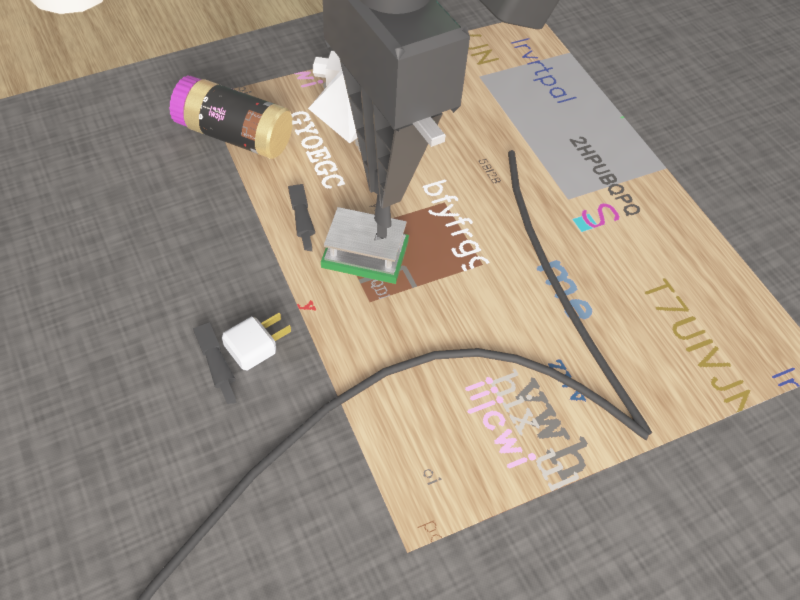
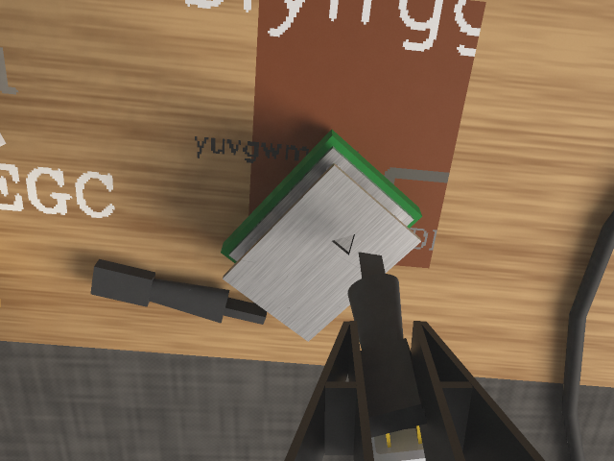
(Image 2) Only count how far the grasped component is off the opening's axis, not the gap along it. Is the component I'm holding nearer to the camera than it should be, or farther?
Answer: It's farther than it should be.

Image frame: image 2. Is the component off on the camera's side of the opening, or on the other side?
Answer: the other side

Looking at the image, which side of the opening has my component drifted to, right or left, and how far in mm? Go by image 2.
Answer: Right, 6 mm

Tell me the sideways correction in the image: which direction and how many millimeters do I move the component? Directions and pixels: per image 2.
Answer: Left, 6 mm

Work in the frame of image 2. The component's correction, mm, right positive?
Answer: -6 mm

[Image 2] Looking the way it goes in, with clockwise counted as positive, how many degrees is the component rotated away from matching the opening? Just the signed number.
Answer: +28

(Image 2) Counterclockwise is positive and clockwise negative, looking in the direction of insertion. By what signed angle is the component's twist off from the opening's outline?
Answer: -28°

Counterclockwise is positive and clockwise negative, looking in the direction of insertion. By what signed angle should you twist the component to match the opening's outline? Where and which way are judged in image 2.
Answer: +28°
